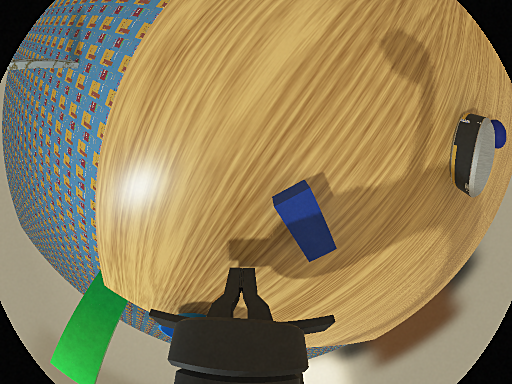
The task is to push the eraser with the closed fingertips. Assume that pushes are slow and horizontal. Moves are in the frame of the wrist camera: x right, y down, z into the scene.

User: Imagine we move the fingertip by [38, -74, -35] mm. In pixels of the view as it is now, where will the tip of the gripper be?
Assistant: [305, 170]

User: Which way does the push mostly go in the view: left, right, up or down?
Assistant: up

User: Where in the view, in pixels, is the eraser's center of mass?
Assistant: [308, 225]

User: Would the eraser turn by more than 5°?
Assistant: Yes.

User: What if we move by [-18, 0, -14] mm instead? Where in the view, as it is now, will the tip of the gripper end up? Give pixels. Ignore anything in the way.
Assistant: [216, 278]

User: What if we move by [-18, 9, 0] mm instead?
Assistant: [221, 279]

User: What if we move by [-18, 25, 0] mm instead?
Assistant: [222, 295]

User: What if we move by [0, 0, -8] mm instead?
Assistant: [241, 275]
